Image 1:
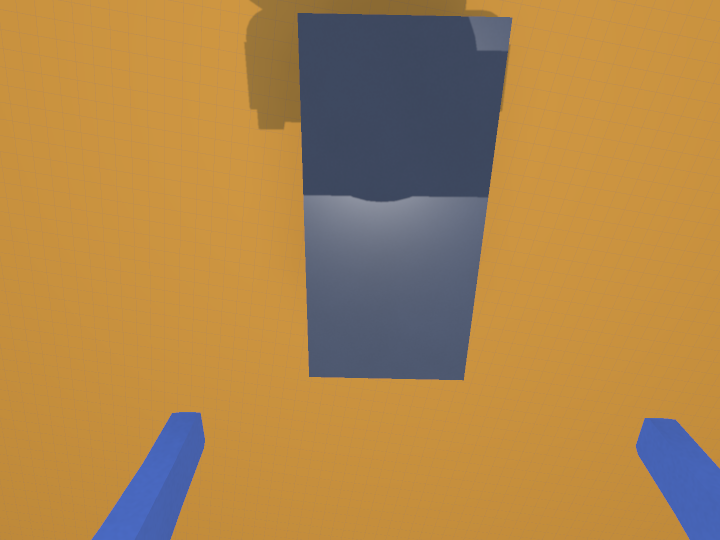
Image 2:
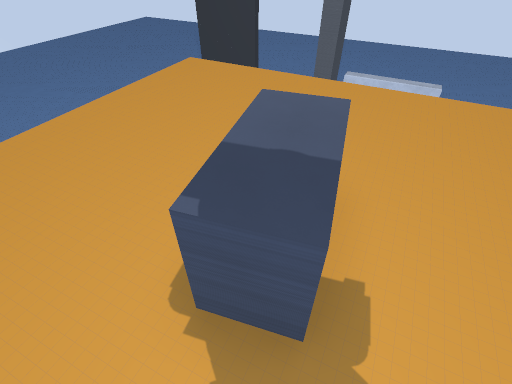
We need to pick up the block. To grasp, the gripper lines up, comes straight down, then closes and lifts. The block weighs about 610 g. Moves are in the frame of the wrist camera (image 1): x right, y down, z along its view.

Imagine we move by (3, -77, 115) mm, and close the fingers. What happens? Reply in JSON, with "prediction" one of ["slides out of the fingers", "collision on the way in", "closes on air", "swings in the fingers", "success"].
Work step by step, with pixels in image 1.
Open fingertips: (303, 143) and (485, 145)
Their height above the table: 44 mm
Way in: clear.
The fingers overlap it by 37 mm from their tips.
Width at the pads: 63 mm
Once gripped, the pads press on it head-on.
Weight: about 610 g
Center of mass: (389, 193), 21 mm horizontally from the middle of where it's gripped
The pads can hold that.
Answer: {"prediction": "success"}

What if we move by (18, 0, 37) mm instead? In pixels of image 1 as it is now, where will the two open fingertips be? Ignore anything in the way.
(325, 377) and (625, 381)

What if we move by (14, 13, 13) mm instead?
(298, 471) and (676, 476)
